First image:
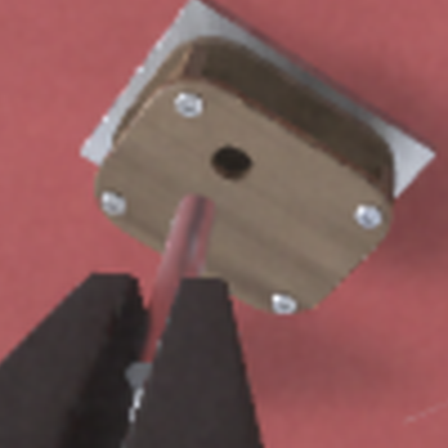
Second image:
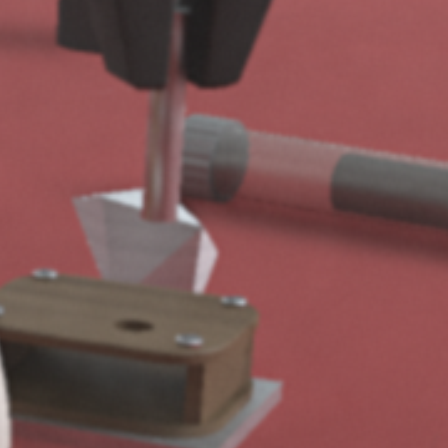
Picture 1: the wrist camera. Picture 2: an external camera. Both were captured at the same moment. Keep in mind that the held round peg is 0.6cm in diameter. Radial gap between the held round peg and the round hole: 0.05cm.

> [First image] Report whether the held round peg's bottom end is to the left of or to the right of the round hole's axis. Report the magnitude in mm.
left, 3 mm
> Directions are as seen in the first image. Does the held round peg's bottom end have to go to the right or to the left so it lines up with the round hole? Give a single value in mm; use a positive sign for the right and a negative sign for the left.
3
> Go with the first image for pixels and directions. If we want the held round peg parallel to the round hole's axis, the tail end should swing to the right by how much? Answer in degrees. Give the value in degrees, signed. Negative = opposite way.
0
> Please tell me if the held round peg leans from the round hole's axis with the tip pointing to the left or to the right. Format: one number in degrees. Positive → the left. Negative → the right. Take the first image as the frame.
0
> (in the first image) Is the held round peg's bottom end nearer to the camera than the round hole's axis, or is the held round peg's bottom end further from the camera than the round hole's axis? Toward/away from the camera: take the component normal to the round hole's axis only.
nearer
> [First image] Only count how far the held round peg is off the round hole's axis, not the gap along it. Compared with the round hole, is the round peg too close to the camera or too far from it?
Too close
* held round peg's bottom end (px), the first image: (198, 210)
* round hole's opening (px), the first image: (231, 163)
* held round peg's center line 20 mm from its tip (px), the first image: (171, 301)
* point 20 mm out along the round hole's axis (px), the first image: (210, 240)
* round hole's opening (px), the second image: (133, 325)
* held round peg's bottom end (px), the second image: (159, 218)
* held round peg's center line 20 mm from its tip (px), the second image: (166, 99)
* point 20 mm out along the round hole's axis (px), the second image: (140, 211)
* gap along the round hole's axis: 20 mm
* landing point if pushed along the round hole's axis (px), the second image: (151, 336)
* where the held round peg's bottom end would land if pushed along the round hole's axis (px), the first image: (222, 132)
